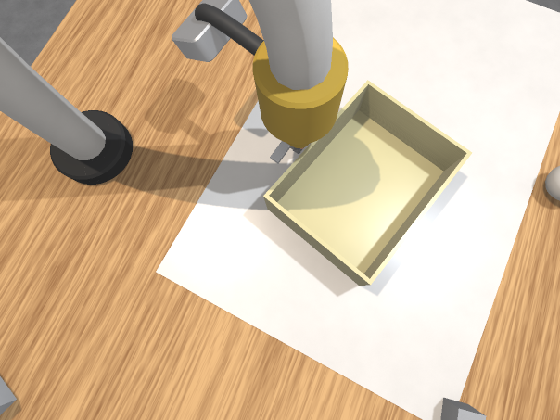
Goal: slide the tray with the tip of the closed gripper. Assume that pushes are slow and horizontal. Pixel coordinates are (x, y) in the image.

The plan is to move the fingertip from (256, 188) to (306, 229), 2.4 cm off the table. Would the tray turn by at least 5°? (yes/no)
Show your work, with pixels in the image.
In the image, it goes mostly right.
The center of mass is at (361, 185).
The push's line passes below the center of mass.
Pushing right, below the center of mass, turns it counterclockwise.
Answer: yes
